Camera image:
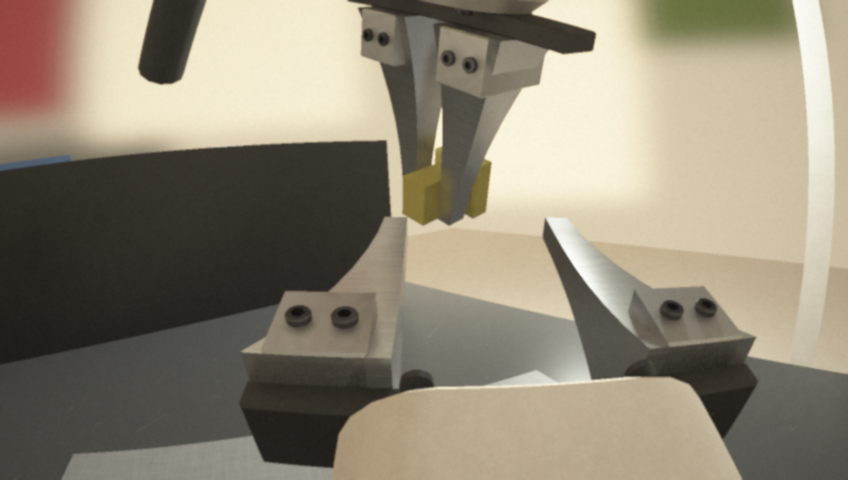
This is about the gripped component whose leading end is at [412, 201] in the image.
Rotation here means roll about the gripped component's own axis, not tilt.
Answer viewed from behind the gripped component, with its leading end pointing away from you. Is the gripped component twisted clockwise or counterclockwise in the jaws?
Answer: Clockwise
